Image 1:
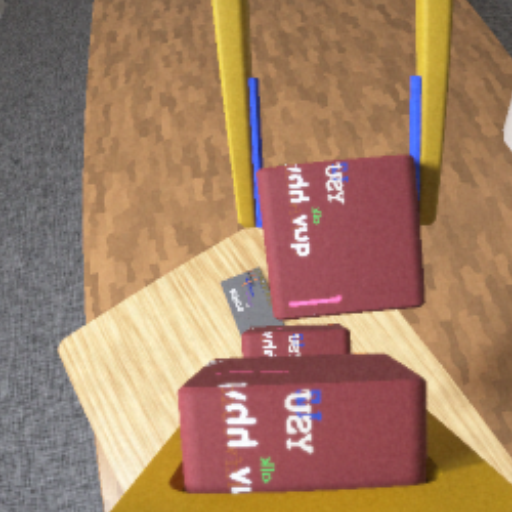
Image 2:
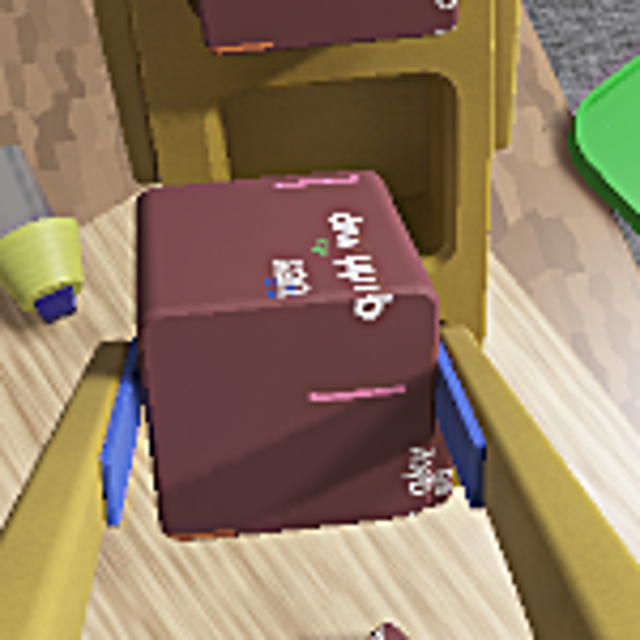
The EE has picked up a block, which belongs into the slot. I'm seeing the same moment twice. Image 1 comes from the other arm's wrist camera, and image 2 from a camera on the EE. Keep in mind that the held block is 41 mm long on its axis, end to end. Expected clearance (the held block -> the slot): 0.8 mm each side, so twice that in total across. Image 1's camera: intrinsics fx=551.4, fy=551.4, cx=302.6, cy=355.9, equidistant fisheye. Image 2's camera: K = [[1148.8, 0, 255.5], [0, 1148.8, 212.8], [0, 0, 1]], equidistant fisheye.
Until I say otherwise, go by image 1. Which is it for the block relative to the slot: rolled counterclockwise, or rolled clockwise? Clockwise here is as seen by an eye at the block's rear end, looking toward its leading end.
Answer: Clockwise
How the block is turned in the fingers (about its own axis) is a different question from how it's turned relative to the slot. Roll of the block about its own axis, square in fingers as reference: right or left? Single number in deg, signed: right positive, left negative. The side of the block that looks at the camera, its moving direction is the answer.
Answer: 1
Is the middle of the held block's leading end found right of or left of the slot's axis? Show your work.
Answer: Leading end at (346, 299), slot at (299, 394)
Gap along the axis ≈ 28.7 mm
Pushed straight in, it lands at (349, 393)
Its miss has a component of 50.1 px right
Scale that way ≈ 3.26 px/mm
Offset = 50.1 / 3.26 = 15.4 mm
Final answer: Right
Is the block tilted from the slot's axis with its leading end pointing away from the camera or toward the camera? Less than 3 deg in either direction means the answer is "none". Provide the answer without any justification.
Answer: Away
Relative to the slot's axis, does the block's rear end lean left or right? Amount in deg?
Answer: 4 deg left
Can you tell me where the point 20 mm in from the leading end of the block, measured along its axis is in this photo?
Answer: (340, 233)
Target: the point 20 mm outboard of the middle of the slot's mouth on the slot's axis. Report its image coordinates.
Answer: (296, 329)
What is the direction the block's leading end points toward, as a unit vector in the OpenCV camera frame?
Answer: [0.11, 0.95, 0.29]
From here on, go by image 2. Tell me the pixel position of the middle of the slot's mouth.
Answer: (337, 186)
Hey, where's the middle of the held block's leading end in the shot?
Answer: (263, 286)
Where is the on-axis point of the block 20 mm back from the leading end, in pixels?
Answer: (277, 348)
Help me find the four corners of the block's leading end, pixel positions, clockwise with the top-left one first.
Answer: (137, 191), (377, 171), (377, 370), (158, 392)
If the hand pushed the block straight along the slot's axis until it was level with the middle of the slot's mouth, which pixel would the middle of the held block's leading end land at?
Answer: (257, 190)
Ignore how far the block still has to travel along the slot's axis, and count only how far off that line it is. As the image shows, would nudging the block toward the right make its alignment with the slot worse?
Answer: No
